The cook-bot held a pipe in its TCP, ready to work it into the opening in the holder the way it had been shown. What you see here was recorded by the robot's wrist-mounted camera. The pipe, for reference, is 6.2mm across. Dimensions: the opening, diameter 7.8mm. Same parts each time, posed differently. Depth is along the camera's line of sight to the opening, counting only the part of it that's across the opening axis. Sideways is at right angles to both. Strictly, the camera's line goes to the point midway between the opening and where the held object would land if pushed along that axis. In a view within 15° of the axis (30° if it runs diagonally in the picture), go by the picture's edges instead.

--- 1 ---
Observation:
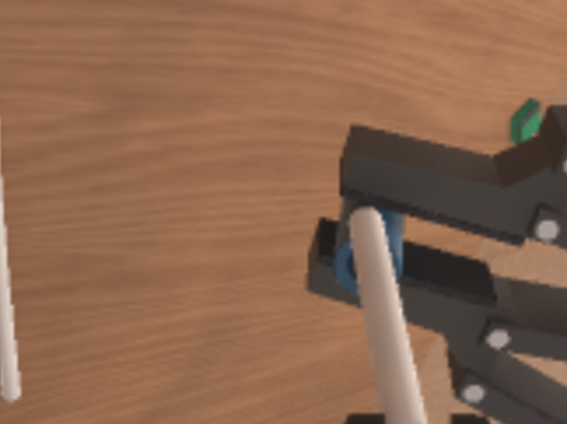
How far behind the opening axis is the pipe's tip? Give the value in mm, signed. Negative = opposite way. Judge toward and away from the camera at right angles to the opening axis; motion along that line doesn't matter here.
-12.7
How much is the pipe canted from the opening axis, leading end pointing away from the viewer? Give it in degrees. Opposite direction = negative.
0

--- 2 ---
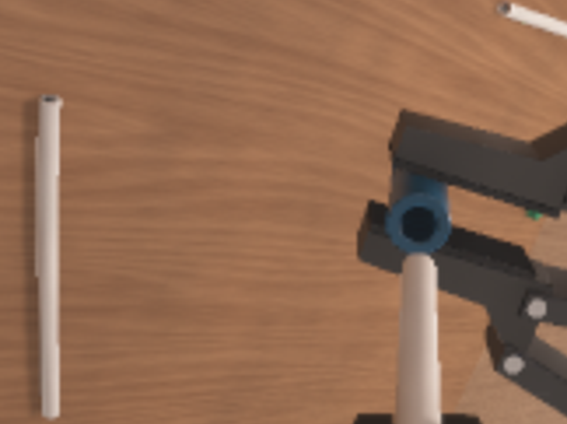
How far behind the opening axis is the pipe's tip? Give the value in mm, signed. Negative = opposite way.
0.0
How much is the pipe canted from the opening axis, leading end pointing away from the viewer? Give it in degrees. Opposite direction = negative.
0
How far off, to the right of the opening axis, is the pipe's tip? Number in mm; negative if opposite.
0.0

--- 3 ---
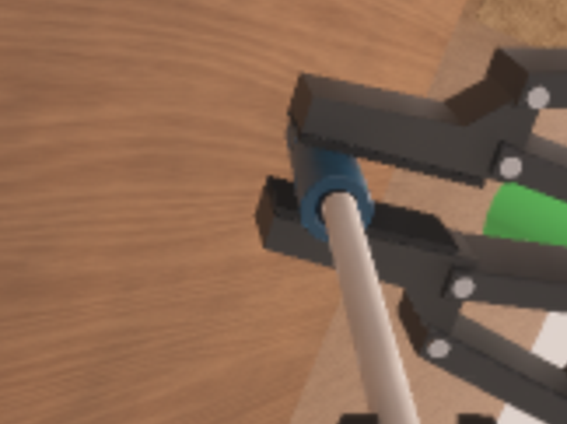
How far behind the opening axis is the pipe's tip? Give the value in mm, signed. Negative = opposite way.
-1.8
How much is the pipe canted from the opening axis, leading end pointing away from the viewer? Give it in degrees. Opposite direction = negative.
-7
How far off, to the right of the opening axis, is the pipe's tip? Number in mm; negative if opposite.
0.6

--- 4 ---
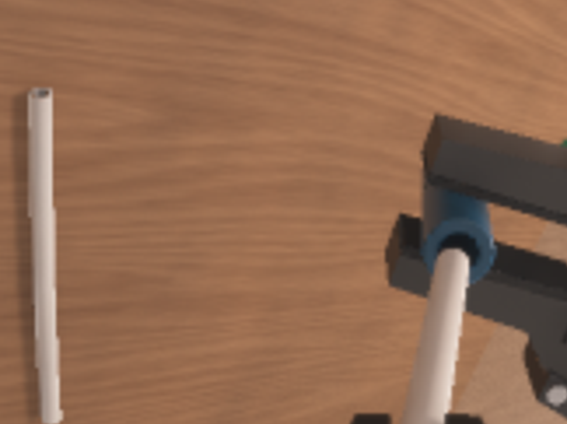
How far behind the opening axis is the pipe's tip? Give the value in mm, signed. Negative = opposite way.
1.4
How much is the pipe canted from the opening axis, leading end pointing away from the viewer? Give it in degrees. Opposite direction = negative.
3
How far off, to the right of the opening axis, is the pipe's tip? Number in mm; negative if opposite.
-1.2

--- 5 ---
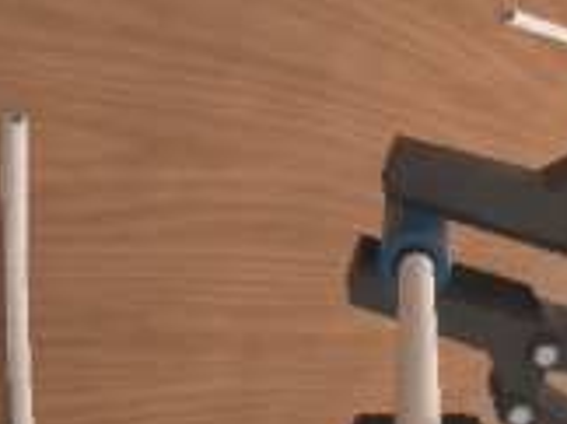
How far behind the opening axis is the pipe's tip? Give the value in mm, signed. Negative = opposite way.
0.0
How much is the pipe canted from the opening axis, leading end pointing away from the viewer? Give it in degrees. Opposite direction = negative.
0
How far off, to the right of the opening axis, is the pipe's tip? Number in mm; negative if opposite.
0.3

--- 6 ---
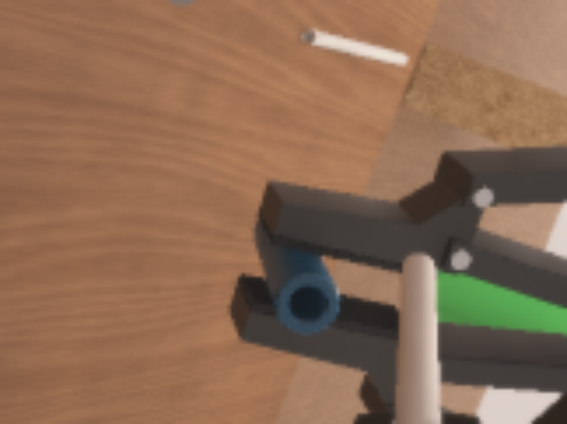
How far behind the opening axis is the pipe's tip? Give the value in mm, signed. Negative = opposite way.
-5.4
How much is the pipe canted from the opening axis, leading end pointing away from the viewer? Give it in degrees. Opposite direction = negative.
7
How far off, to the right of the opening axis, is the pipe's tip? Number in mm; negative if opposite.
22.3

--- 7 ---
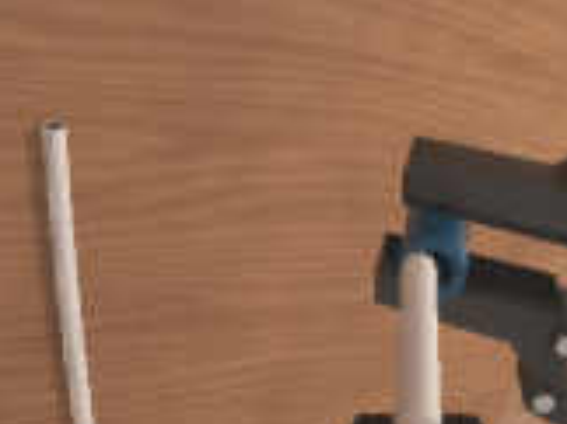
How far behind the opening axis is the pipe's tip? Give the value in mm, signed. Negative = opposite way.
-3.7
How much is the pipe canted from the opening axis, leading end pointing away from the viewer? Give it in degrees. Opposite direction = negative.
4
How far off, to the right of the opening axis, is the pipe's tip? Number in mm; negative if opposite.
-2.6

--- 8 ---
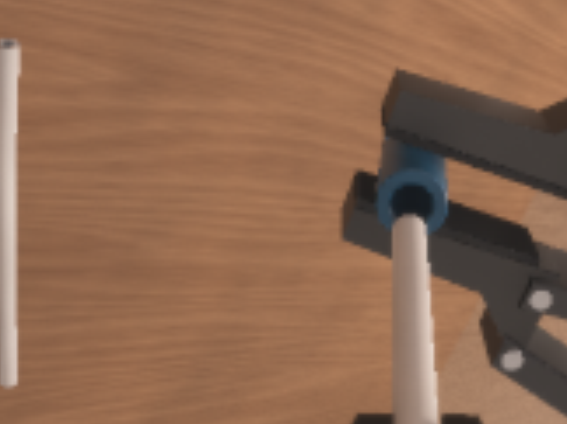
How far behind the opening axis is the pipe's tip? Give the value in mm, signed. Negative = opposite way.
4.4
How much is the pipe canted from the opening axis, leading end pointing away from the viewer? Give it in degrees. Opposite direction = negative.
-4
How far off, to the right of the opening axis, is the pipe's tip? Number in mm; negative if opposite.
-0.4
